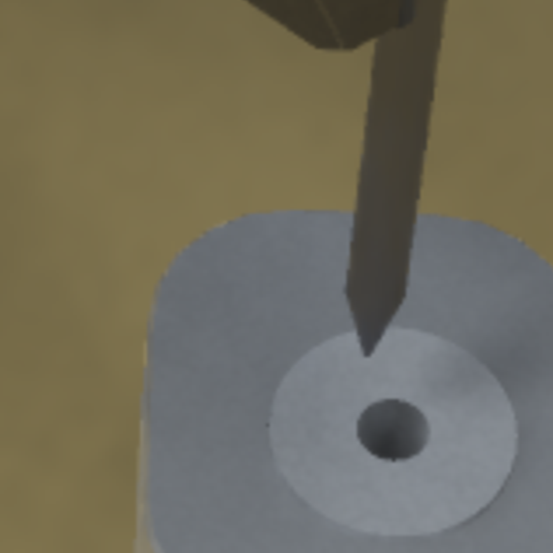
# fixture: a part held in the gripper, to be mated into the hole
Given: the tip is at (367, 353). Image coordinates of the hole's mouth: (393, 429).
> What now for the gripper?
Swing the part's rear end 10° nearer to the camera, pivoting on its tip. Move the part 2.9 mm to the right and 1.4 mm nearer to the camera. Then guide it straight in.
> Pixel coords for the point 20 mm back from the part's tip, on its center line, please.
(393, 153)
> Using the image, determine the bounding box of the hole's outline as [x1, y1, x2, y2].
[356, 399, 429, 461]
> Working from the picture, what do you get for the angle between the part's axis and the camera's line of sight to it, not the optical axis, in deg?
44
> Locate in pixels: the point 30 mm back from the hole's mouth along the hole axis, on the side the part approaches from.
(437, 191)
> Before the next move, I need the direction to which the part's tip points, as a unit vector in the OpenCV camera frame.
[0.00, 0.62, 0.78]
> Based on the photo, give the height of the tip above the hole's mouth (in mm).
7.3
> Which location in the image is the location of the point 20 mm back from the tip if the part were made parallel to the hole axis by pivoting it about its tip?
(394, 191)
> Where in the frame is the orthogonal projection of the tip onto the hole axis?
(403, 376)
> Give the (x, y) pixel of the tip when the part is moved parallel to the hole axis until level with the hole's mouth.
(358, 407)
